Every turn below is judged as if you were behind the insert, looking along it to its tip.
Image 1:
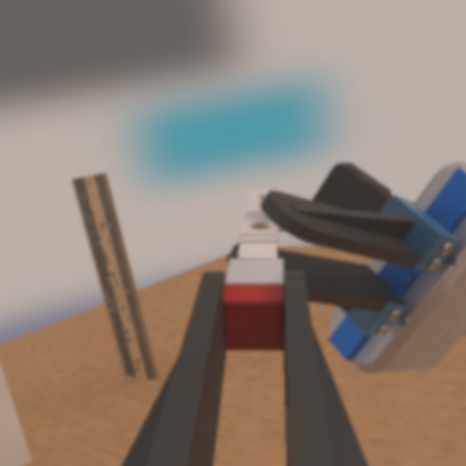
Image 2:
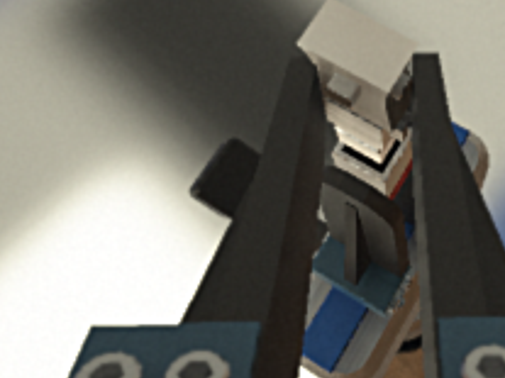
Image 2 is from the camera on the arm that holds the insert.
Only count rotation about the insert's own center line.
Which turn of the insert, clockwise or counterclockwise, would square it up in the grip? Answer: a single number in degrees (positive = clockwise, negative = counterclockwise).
-31
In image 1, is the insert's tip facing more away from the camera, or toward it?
Toward
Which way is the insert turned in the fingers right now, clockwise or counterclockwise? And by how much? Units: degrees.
Clockwise, 31°
